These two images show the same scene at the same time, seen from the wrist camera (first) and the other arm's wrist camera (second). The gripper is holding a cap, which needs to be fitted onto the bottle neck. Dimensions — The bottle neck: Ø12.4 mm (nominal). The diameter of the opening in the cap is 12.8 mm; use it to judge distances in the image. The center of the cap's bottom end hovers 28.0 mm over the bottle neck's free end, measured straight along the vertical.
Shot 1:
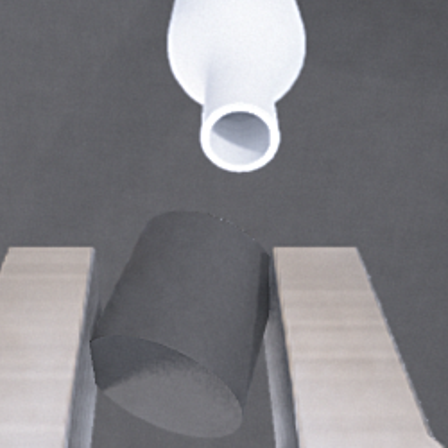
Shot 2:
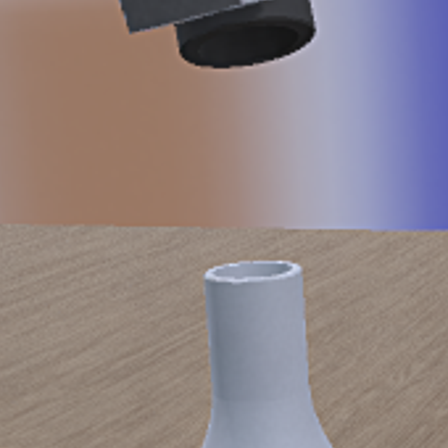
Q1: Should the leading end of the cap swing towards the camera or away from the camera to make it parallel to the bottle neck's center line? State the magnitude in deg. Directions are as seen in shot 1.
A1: Away, 14°

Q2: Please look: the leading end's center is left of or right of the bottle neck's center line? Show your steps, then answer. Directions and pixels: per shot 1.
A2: Leading end at (207, 259), bottle neck at (240, 138)
Gap along the axis ≈ 28.0 mm
Pushed straight on, it lands at (211, 139)
Its miss has a component of 28.6 px left
Scale that way ≈ 6.24 px/mm
Offset = 28.6 / 6.24 = 4.6 mm
=> Left

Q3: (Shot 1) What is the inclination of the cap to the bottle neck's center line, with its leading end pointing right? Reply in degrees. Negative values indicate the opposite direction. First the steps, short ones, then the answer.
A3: Leading end at (207, 259)
10 mm back along its center line: (179, 334)
If it were straight, that would be at (205, 323)
The difference has a component of 26.0 px left
At about 9.26 px/mm, that's 26.0 / 9.26 = 2.8 mm
Its tail end leans asin(2.8 / 10) = 16° that way, so its leading end points right
=> 16
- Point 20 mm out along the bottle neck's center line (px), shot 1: (243, 216)
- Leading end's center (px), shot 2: (248, 44)
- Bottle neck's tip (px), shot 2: (252, 270)
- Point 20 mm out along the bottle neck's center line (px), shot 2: (241, 111)
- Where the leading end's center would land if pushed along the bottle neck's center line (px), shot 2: (263, 263)

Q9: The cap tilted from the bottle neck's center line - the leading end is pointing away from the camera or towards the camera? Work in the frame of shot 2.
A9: Towards

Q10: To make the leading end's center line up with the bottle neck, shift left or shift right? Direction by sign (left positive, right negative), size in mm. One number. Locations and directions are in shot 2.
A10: 1.4
